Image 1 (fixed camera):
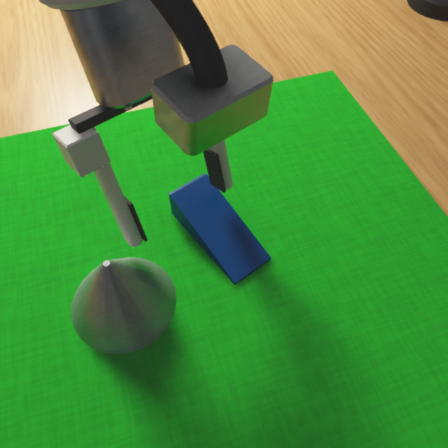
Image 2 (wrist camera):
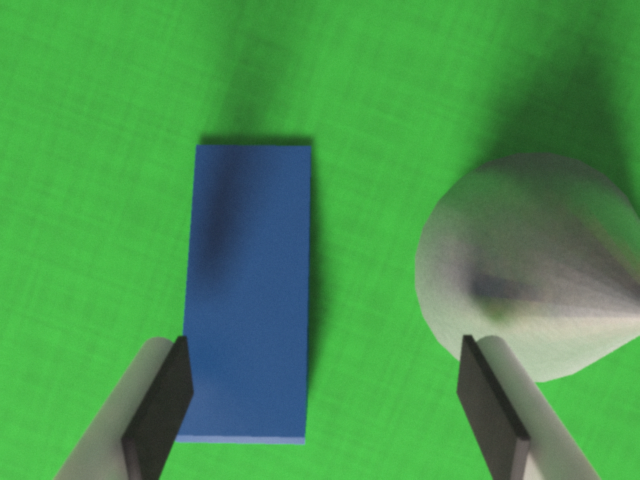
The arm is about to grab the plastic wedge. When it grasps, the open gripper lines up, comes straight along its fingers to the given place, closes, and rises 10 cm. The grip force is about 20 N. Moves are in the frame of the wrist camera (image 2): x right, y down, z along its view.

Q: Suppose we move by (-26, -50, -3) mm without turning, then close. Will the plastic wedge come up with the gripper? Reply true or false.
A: false

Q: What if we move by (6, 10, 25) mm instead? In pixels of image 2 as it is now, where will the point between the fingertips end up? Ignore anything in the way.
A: (343, 374)

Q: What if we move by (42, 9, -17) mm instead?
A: (517, 425)

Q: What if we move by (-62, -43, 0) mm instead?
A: (86, 198)

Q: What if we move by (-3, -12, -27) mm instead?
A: (308, 342)

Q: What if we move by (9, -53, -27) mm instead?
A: (373, 132)

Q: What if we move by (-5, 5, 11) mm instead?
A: (307, 372)
